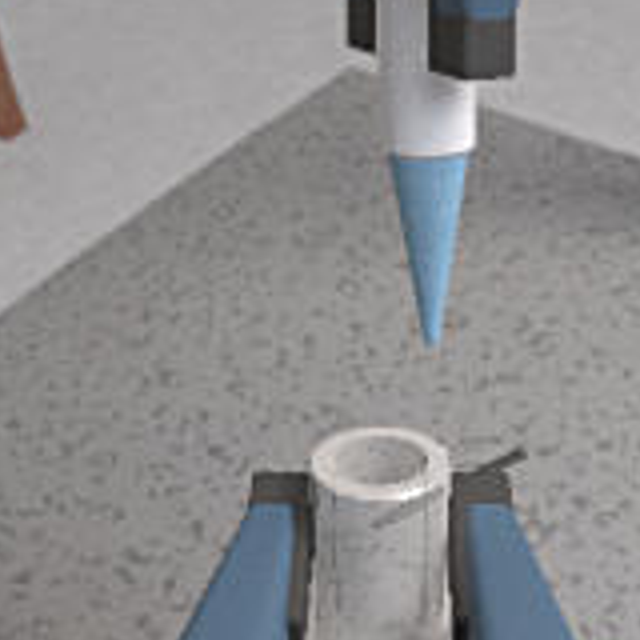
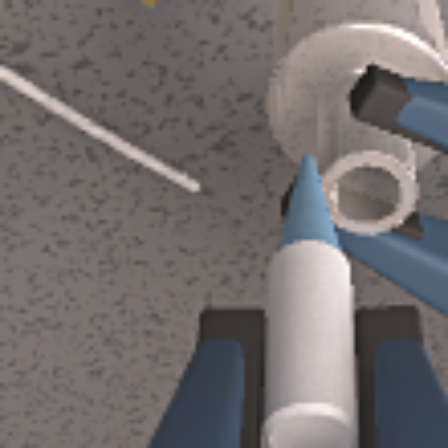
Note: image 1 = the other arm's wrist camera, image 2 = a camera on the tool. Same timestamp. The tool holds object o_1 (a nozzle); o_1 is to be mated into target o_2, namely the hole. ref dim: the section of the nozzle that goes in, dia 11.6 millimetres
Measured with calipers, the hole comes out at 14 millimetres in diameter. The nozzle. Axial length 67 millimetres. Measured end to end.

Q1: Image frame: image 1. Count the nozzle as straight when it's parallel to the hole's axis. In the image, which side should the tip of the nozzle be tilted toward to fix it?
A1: Left
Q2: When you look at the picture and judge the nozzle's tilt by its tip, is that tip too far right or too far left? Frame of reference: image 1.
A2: The tip is too far right.
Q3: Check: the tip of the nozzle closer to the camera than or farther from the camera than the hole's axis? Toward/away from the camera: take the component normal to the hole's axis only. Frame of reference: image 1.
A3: farther
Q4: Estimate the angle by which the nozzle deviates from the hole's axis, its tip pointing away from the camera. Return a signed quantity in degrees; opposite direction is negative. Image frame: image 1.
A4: 2
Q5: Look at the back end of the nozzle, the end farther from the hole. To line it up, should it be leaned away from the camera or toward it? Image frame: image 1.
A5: Away
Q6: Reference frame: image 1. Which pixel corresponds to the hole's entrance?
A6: [379, 459]
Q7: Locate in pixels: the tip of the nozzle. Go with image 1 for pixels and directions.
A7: [431, 341]
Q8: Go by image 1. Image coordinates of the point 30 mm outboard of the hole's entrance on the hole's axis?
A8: [377, 262]
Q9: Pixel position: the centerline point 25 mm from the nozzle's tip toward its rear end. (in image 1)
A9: [428, 186]
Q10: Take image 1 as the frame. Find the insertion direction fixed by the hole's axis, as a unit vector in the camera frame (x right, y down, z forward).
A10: [0.00, 0.90, 0.43]
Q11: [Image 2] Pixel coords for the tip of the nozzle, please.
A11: [307, 159]
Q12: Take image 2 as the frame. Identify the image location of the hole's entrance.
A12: [367, 194]
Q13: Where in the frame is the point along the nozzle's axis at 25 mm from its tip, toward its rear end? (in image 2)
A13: [308, 246]
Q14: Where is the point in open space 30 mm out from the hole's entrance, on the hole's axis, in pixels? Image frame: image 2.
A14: [372, 290]
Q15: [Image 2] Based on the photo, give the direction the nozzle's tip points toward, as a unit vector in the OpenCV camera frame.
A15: [-0.02, -0.61, 0.79]
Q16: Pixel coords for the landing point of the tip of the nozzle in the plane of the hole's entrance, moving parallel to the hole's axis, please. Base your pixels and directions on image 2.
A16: [308, 129]
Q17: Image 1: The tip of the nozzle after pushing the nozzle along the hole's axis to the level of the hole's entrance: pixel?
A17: [430, 403]
